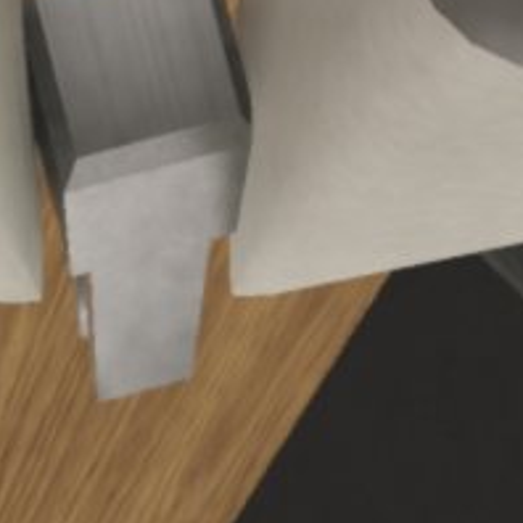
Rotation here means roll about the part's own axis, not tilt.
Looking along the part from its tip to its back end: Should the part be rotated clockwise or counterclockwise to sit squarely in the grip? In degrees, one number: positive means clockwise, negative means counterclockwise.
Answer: -13.5
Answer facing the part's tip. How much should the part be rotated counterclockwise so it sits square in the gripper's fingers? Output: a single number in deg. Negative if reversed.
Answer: 13.5
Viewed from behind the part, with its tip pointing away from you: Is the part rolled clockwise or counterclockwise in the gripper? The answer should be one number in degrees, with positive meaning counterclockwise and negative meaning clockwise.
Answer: 13.5
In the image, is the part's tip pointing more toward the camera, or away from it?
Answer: away
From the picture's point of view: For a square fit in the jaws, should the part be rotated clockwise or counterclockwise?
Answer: clockwise
